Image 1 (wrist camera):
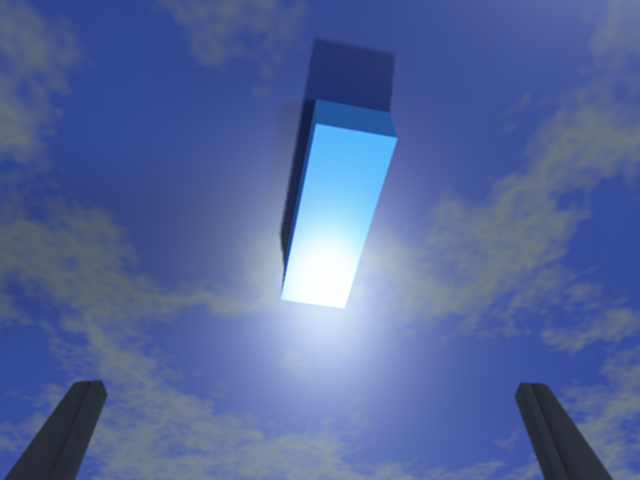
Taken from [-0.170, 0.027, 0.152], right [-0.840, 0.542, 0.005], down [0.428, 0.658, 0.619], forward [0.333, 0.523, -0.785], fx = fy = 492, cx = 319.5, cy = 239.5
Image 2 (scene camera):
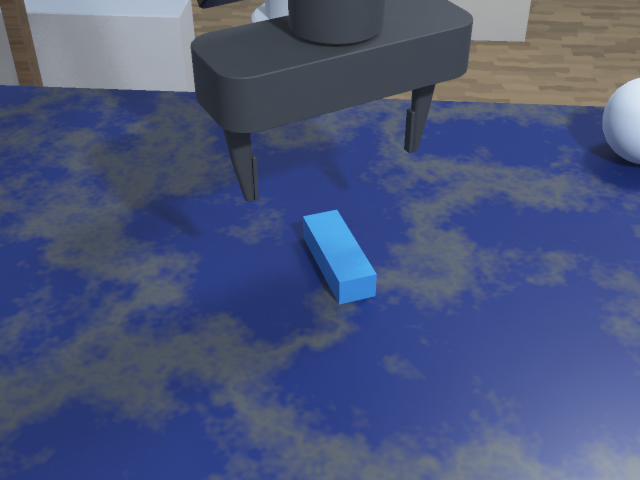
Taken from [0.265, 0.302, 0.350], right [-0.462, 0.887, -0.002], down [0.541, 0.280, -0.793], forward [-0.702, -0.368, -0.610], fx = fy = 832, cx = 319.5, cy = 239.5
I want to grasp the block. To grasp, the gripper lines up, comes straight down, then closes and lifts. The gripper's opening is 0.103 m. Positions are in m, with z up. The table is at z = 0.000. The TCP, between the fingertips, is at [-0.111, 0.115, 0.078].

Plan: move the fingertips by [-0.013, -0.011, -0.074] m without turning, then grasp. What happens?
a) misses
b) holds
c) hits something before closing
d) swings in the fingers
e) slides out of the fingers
b
